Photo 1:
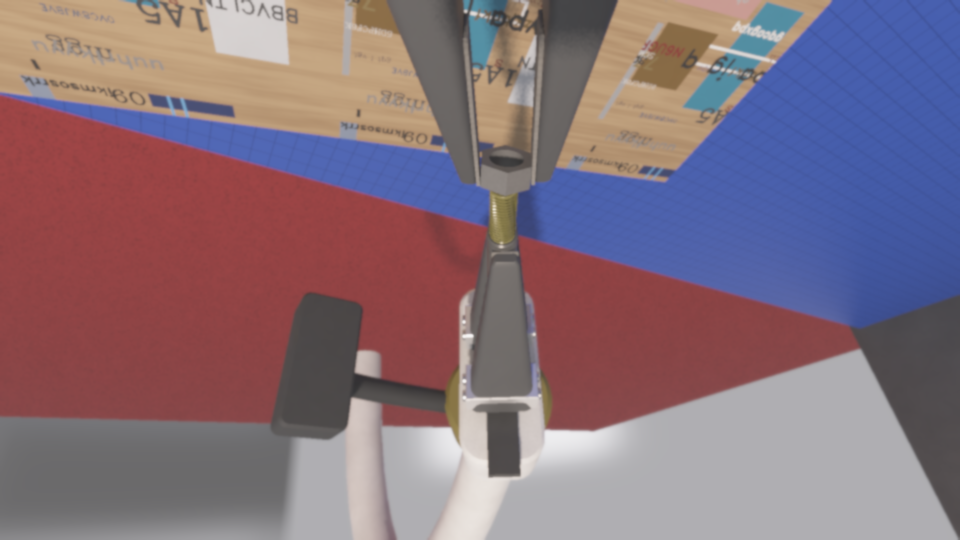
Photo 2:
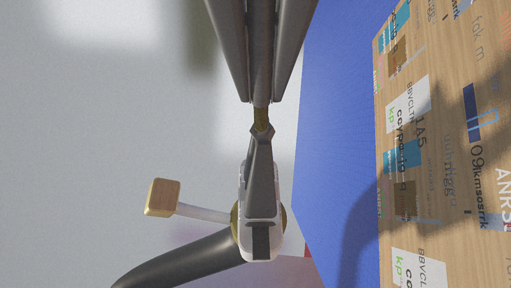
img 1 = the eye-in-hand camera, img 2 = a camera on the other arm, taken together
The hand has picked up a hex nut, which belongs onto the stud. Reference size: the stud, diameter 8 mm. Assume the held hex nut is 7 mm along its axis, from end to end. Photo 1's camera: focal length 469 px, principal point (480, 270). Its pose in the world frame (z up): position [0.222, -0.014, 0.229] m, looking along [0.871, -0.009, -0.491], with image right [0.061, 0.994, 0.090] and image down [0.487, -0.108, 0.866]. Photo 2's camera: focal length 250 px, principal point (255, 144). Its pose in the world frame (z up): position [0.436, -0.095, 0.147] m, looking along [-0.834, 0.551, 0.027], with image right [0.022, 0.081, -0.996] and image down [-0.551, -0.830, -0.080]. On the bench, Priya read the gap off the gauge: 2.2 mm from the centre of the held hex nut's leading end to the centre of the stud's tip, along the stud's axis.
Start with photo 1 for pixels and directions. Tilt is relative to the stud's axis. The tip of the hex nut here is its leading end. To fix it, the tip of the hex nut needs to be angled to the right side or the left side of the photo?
It needs to be angled to the right side.
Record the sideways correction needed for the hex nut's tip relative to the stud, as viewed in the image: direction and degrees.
Right, 3°
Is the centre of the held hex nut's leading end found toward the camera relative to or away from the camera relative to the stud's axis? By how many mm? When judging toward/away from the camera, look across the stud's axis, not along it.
Toward, 0.1 mm
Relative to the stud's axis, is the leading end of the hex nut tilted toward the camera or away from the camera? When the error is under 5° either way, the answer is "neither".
Toward
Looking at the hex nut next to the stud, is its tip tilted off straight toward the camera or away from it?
Its tip is tilted off toward the camera.
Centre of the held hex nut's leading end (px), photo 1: (504, 181)
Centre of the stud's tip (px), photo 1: (503, 186)
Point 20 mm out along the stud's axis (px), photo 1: (505, 128)
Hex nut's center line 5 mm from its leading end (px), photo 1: (505, 164)
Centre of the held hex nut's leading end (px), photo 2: (260, 128)
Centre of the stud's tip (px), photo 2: (260, 126)
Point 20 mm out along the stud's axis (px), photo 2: (260, 144)
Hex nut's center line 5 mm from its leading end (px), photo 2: (263, 132)
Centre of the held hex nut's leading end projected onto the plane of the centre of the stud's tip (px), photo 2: (260, 126)
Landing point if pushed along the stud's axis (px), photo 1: (504, 186)
